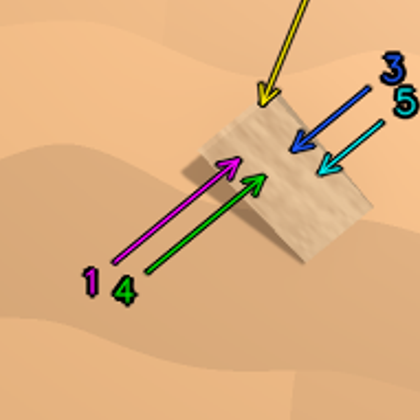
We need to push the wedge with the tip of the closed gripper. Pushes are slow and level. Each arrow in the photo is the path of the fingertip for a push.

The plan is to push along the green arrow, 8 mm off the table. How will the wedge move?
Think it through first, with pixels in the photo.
The push goes from (147, 271) to (262, 176).
In the photo, it goes mostly right.
The center of mass is at (277, 163).
The push's line passes through the center of mass.
Pushing right, through the center of mass, slides it with almost no turn.
Answer: It slides along with almost no turn.
